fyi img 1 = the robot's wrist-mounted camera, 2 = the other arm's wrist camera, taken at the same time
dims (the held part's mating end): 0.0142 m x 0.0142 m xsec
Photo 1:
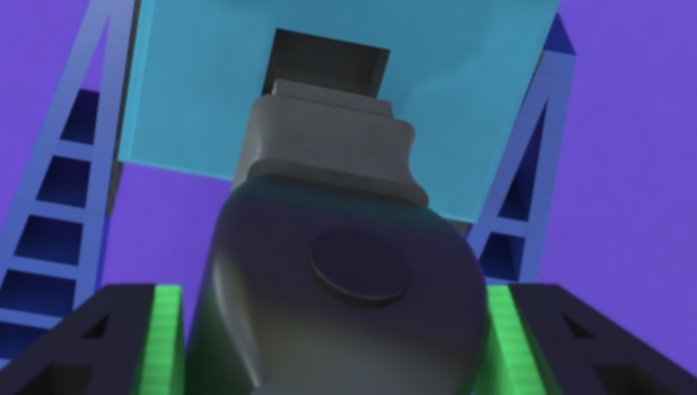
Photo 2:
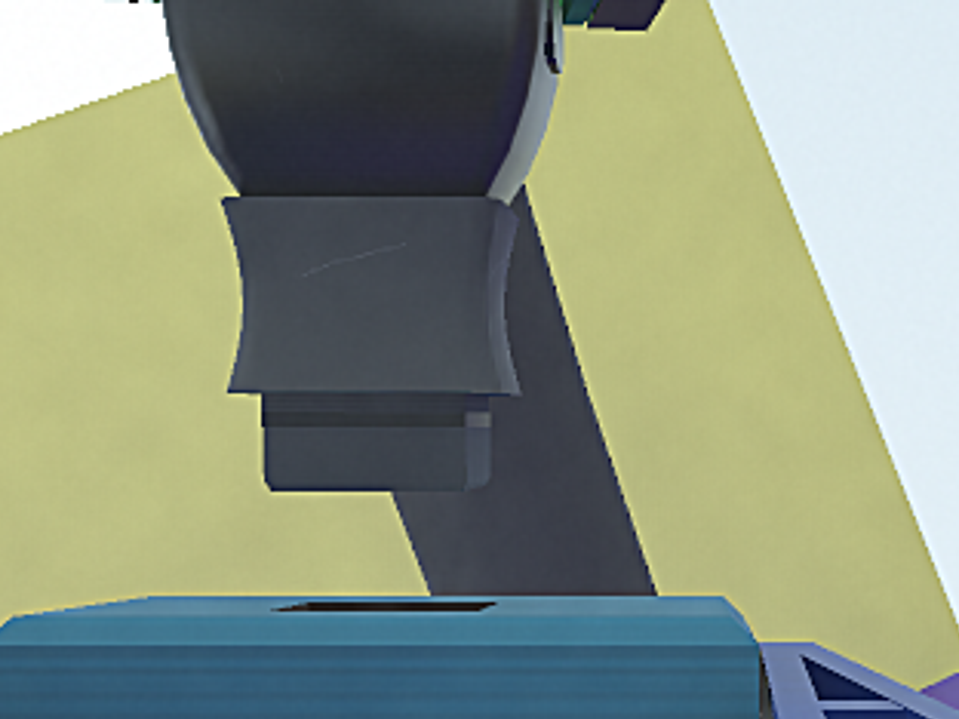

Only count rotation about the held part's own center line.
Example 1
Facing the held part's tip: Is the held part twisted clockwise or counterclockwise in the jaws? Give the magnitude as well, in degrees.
Counterclockwise, 12 degrees
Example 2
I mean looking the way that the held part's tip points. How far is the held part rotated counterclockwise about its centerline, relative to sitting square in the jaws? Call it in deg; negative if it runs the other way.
-12
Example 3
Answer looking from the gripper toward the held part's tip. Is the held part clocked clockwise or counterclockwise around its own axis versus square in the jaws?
Clockwise
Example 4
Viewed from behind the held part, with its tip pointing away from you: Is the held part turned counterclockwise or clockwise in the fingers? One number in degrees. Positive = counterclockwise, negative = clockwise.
-12
